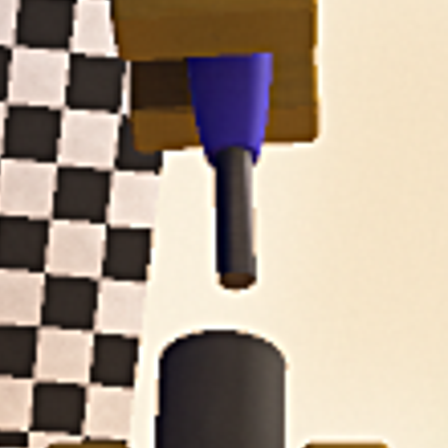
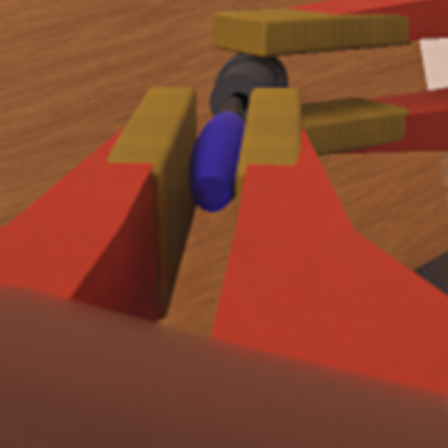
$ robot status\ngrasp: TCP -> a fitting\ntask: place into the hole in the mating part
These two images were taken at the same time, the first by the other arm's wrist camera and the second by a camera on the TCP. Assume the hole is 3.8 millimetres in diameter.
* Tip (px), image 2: [233, 106]

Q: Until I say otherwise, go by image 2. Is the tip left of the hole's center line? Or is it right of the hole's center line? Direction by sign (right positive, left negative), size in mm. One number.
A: 0.1
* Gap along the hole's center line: 8.6 mm
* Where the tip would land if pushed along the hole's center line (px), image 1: [234, 362]
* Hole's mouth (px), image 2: [239, 103]
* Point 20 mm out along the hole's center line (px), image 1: [229, 182]

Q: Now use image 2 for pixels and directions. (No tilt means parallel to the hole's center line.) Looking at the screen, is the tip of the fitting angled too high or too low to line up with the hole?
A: Too high

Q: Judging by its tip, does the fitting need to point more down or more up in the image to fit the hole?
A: down

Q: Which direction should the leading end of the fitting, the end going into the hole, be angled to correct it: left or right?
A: right

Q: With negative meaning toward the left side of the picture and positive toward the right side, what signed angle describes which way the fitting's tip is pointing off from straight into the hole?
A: -5°
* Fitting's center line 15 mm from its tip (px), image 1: [231, 144]
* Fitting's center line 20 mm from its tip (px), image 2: [225, 138]
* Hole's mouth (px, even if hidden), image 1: [222, 363]
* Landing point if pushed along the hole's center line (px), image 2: [239, 97]
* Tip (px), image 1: [236, 281]
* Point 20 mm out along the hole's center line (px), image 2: [222, 125]
